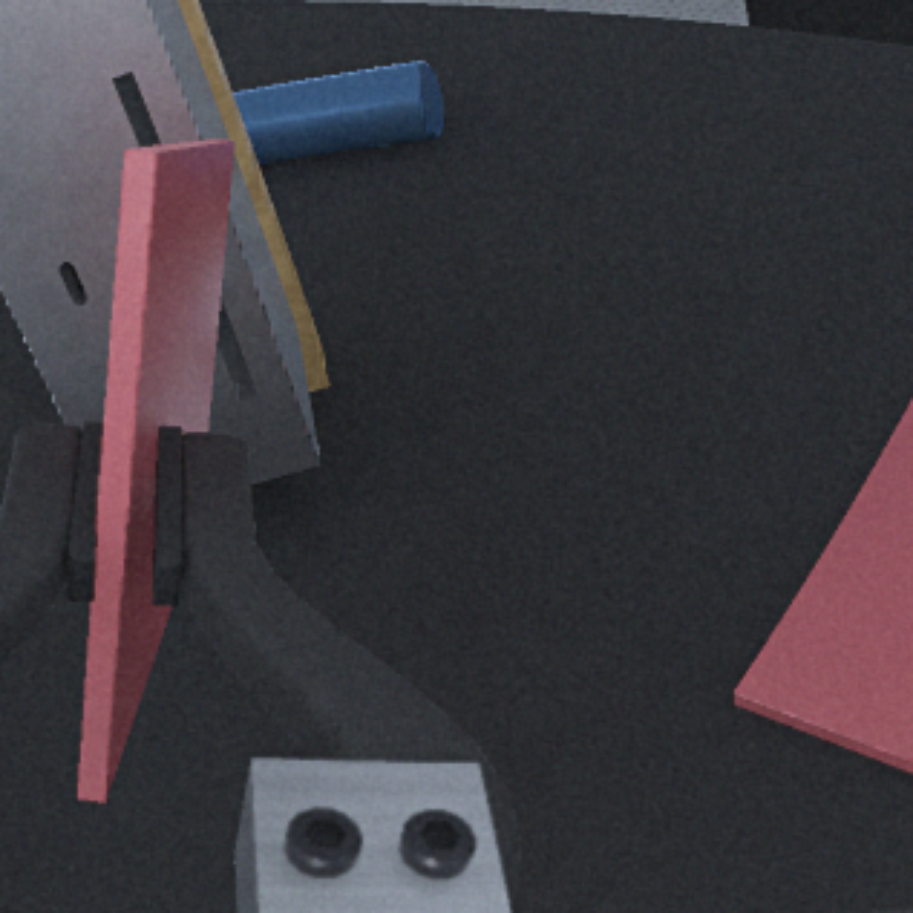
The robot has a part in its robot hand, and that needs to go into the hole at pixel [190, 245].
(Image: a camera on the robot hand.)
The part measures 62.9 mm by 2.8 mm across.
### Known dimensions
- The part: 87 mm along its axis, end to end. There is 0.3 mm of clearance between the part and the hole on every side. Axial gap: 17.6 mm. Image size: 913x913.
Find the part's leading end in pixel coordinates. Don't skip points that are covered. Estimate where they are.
(208, 338)
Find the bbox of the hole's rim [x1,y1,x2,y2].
[111, 71, 258, 400]
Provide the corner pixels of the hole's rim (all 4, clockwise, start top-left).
(111, 78), (132, 71), (258, 395), (239, 400)
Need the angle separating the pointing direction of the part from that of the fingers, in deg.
20.3°
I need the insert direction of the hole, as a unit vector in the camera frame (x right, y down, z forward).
[0.03, -0.58, 0.82]
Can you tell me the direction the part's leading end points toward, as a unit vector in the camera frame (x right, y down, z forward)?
[0.15, -0.28, 0.95]
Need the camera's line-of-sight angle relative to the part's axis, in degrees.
11.4°
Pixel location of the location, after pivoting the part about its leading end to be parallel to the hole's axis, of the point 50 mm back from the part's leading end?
(216, 534)
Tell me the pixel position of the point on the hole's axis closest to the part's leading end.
(191, 293)
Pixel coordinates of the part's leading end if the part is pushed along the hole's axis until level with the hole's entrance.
(205, 288)
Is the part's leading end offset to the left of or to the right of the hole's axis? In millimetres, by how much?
Right, 2 mm
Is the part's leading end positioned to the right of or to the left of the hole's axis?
Right
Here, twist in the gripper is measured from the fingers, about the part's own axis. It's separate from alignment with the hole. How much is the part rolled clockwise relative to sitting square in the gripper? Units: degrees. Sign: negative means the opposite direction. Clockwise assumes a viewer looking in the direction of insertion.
1.4
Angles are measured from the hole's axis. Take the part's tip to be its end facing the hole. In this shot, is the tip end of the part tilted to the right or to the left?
It's tilted to the right.
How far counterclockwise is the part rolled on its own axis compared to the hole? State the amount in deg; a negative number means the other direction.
-23.5
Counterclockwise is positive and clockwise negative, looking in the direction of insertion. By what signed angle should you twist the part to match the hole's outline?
+23.5°
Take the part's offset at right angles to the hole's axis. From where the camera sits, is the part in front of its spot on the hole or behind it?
behind
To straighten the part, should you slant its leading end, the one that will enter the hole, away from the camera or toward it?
toward
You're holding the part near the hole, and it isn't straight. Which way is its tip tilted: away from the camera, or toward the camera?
away
